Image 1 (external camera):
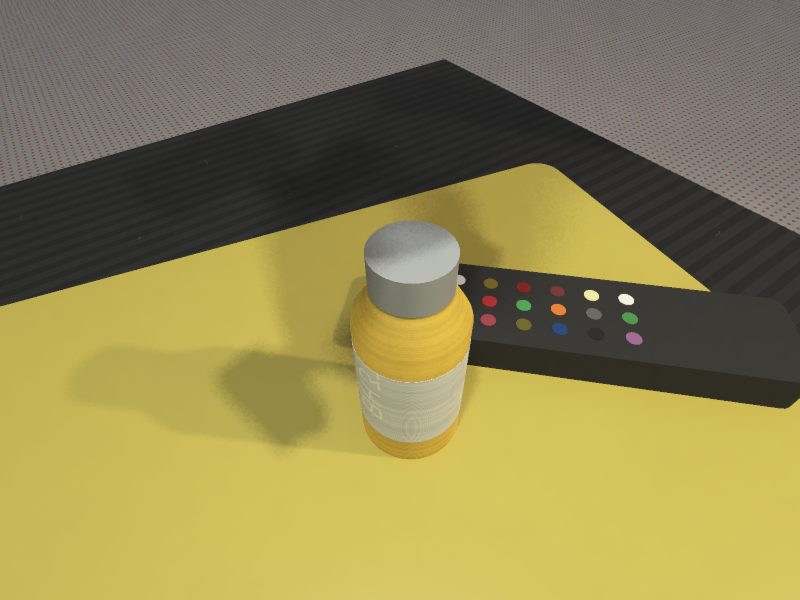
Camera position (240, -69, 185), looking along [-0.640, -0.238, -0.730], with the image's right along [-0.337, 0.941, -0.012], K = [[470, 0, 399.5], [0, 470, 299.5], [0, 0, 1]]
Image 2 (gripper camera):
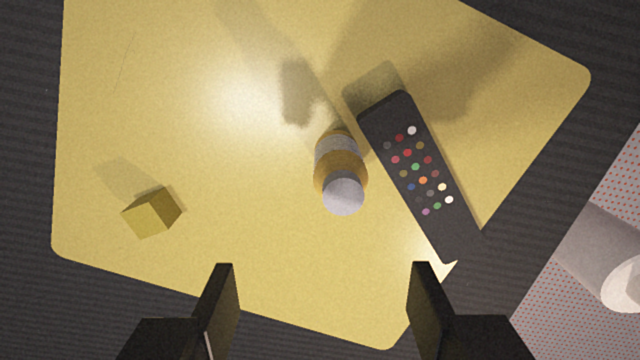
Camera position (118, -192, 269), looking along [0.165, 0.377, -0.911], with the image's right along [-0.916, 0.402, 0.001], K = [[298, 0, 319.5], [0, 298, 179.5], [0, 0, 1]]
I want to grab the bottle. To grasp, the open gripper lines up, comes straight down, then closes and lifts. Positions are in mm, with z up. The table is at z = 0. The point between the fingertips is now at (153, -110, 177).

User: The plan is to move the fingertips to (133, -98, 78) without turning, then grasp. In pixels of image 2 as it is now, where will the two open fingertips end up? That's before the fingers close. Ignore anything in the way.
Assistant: (305, 186) and (402, 185)

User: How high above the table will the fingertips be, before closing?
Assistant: 78 mm

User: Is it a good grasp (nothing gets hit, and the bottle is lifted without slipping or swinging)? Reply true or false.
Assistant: true

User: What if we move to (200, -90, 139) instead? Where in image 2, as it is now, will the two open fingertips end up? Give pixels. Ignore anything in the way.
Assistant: (200, 287) and (320, 286)

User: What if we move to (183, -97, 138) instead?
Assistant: (220, 267) and (344, 266)
